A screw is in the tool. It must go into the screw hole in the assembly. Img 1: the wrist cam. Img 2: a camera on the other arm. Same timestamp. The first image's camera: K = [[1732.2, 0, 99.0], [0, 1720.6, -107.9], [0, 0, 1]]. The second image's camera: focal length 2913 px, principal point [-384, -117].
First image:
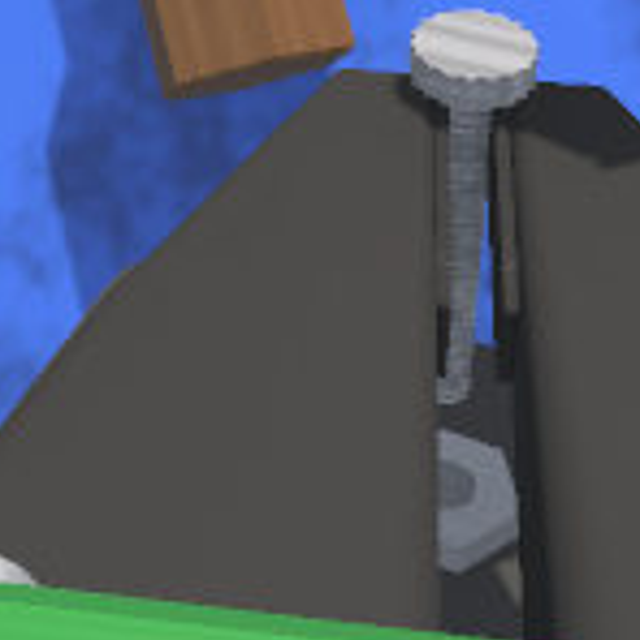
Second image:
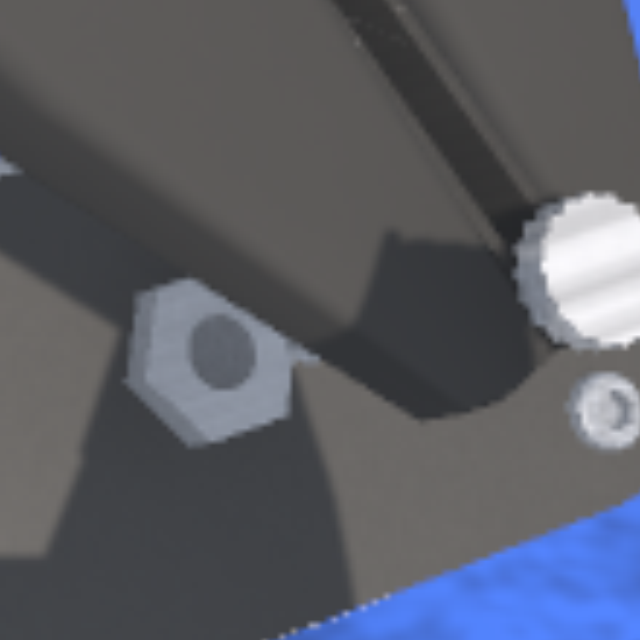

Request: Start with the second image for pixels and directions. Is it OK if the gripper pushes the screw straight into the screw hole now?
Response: Yes. It's lined up and straight, so slide it straight in.
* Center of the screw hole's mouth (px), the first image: [443, 483]
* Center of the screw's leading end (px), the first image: [445, 388]
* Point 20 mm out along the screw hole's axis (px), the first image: [463, 251]
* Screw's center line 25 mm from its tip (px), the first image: [472, 68]
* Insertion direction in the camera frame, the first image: [0.03, 0.88, 0.48]
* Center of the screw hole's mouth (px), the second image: [222, 352]
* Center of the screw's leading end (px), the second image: [305, 337]
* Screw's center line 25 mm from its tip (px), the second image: [584, 274]
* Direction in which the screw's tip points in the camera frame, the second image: [-0.31, 0.26, 0.91]
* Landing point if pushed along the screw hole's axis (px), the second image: [230, 354]
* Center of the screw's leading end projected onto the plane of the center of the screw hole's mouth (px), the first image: [437, 478]

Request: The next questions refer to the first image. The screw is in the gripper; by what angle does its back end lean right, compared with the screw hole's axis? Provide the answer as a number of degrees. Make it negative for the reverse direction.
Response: 0
